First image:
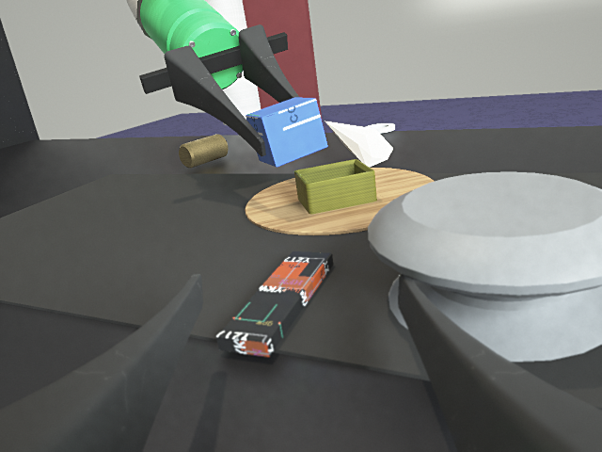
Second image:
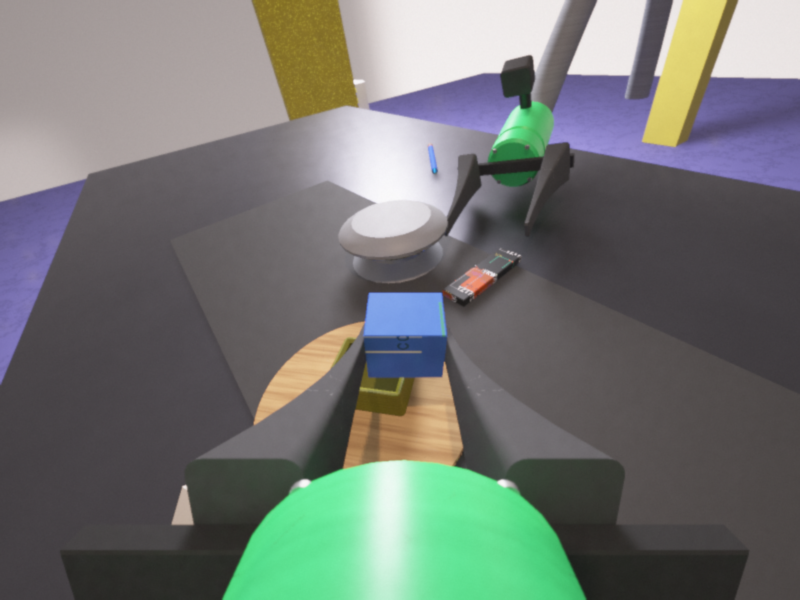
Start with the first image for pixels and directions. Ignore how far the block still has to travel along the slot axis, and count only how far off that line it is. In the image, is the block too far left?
Yes
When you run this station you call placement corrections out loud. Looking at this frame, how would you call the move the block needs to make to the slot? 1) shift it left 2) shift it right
2
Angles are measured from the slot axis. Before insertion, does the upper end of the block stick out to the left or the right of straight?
left
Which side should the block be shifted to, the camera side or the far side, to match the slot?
The far side, 2 mm.
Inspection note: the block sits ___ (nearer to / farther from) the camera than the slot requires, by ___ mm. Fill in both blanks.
Nearer to, 2 mm
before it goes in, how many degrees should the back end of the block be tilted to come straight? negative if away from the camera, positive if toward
-2°
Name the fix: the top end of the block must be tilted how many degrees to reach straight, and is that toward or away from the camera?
2 degrees away from the camera
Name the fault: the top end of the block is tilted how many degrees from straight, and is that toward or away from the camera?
2 degrees toward the camera
